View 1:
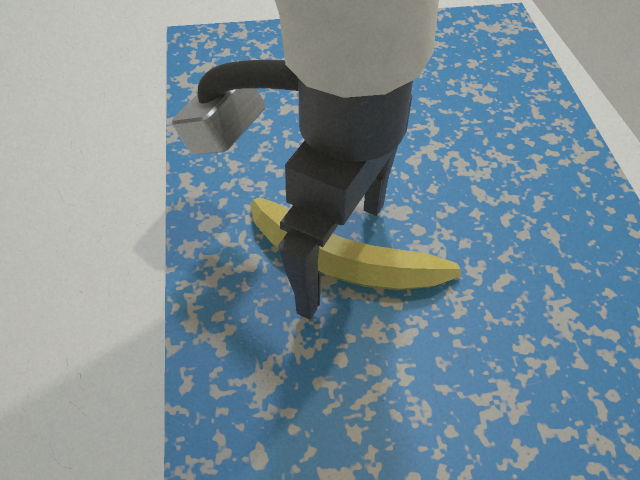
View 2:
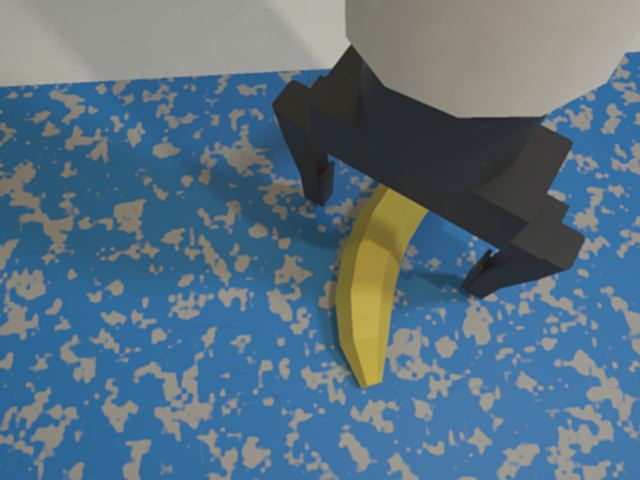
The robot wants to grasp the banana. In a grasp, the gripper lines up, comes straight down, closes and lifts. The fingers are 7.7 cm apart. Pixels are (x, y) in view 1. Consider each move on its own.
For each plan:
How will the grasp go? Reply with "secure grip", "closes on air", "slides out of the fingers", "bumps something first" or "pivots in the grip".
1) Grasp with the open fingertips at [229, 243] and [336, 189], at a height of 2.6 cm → closes on air
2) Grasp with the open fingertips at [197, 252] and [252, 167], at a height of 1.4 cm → closes on air
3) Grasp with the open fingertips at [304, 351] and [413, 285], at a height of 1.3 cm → bumps something first
